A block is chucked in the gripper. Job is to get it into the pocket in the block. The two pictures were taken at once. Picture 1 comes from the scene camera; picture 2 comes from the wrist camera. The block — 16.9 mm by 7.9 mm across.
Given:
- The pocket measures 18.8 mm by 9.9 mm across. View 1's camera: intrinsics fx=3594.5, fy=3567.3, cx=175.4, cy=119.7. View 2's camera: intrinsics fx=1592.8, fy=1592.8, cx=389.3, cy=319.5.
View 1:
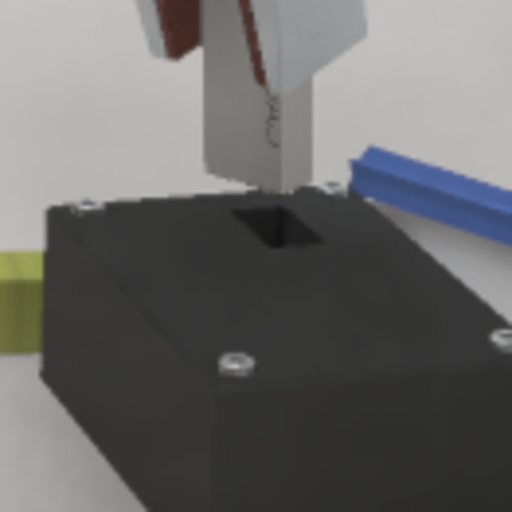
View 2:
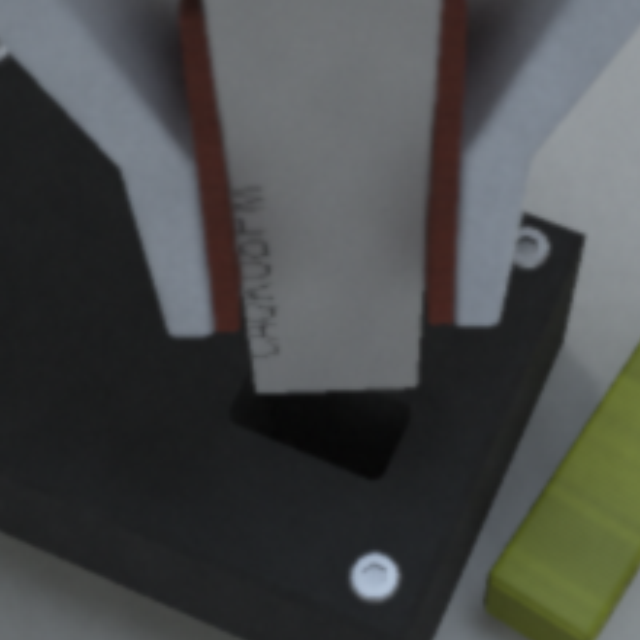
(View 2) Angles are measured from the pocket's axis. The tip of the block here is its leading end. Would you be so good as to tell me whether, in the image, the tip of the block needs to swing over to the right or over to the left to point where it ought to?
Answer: It needs to swing 1.7° over to the right.
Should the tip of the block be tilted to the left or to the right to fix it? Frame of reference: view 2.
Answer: The tip should be tilted to the right.
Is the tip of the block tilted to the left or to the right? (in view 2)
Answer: The tip is tilted to the left.
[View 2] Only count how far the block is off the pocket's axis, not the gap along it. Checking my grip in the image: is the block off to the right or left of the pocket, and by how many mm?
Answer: Right, 2.3 mm
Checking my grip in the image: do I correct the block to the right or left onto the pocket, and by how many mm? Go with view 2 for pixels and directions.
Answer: Left, 2.3 mm
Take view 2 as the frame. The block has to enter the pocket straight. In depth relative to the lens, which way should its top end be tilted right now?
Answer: Toward the lens
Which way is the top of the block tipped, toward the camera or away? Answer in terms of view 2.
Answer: away
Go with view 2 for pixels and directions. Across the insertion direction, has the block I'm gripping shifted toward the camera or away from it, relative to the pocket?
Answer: It has shifted away from the camera.
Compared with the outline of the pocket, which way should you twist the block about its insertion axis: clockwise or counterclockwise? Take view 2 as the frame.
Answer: Twist it clockwise.
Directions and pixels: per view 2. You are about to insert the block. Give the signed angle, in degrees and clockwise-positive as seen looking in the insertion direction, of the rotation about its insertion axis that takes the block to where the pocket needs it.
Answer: +26.7°
